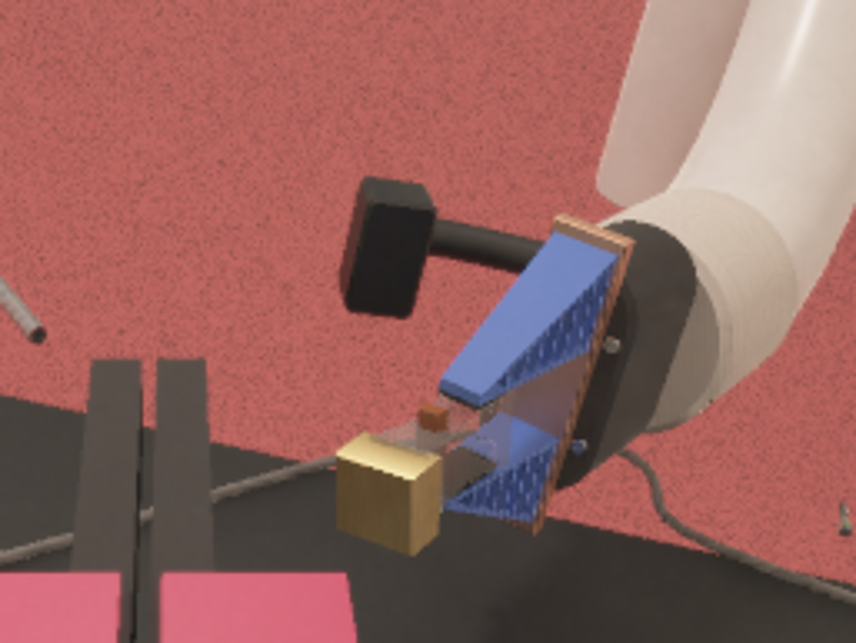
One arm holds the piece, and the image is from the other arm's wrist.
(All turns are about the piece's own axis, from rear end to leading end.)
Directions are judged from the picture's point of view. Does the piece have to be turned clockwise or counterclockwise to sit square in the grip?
clockwise
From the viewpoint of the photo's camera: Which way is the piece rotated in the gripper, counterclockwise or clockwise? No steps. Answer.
counterclockwise
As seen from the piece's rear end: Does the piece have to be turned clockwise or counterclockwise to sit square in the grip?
counterclockwise
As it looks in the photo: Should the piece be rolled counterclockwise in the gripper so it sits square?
no
